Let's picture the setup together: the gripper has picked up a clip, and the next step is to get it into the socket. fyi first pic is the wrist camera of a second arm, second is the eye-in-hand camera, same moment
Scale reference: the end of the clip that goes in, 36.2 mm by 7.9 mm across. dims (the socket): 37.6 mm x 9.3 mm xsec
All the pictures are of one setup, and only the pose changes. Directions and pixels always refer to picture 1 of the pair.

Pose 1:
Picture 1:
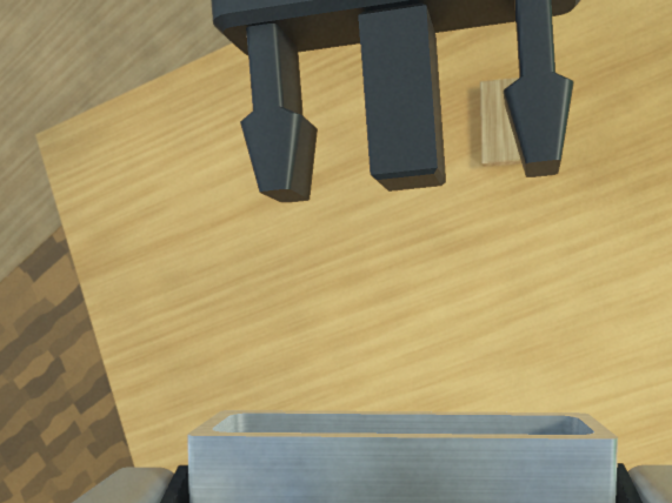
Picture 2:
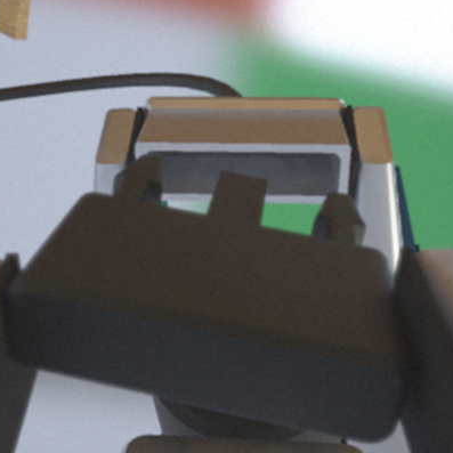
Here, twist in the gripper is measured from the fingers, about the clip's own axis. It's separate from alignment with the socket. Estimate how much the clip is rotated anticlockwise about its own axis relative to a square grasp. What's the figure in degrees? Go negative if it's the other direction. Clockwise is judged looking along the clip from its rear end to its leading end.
-9.3

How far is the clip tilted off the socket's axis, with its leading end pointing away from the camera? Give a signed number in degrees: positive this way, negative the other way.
-3.9
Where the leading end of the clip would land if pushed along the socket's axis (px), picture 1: [408, 407]
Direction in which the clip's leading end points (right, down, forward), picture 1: [0.07, 1.00, 0.04]

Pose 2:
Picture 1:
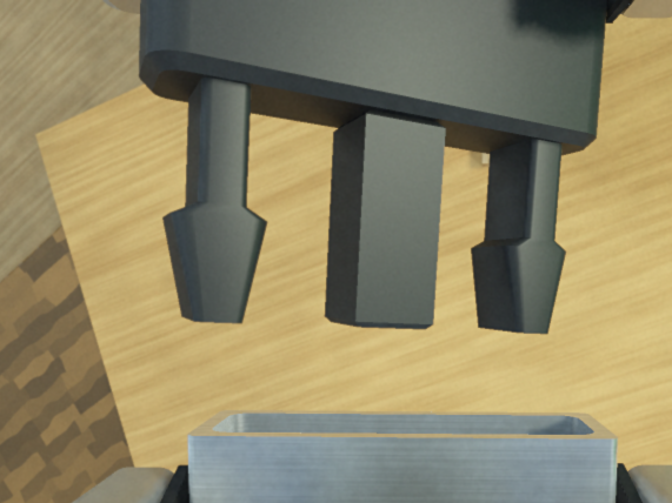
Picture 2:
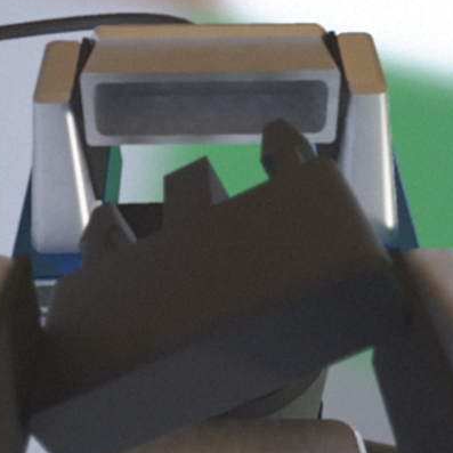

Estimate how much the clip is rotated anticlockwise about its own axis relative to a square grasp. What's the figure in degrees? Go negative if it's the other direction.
26.2

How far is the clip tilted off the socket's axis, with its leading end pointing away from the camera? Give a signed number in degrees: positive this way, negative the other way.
-1.4
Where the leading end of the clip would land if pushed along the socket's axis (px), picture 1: [376, 441]
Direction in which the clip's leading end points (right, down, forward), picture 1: [-0.06, 0.99, 0.08]

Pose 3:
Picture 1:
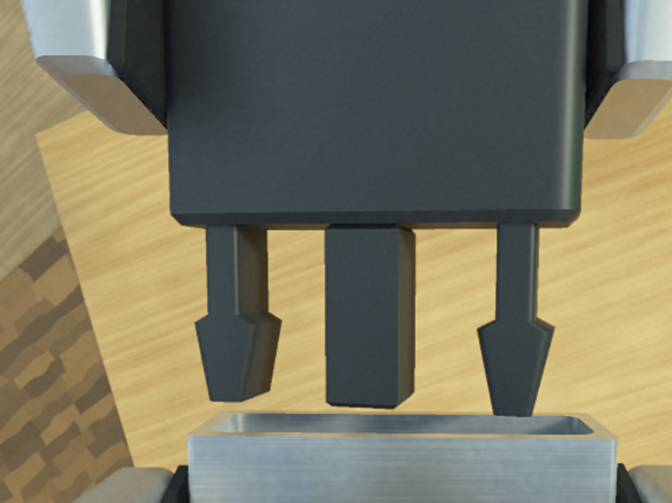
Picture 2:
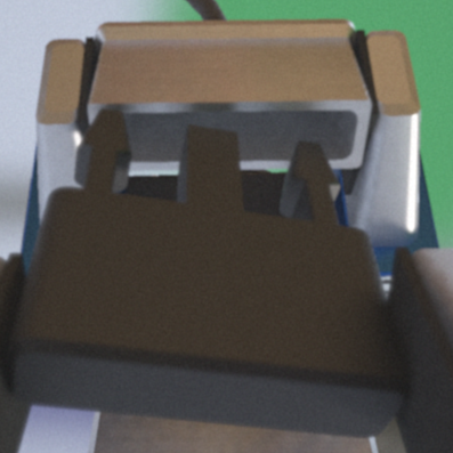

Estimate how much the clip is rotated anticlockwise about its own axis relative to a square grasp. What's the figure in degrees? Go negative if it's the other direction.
-12.2

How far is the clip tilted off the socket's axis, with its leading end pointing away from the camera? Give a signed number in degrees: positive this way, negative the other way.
0.0
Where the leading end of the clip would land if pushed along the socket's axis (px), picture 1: [372, 423]
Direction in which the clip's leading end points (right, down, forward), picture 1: [-0.01, 0.99, 0.11]
